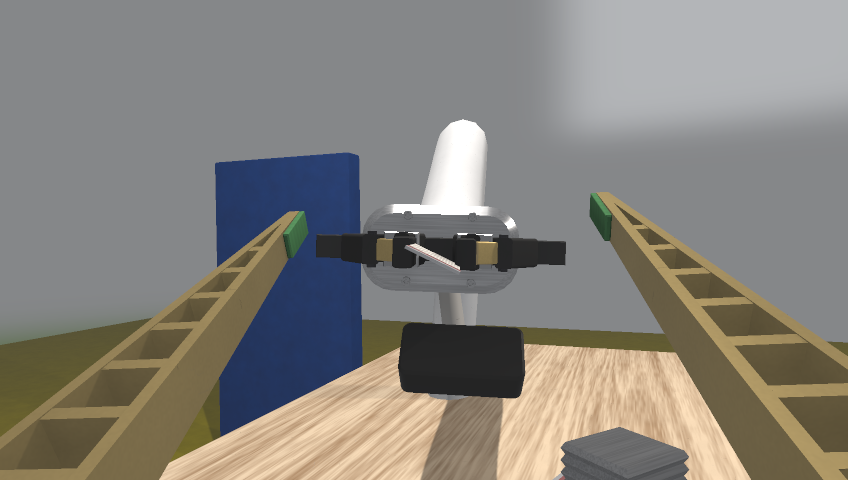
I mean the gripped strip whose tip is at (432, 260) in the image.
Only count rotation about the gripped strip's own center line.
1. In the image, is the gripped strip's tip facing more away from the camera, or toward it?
Toward

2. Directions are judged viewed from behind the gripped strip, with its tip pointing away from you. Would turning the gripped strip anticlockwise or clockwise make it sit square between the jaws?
Clockwise
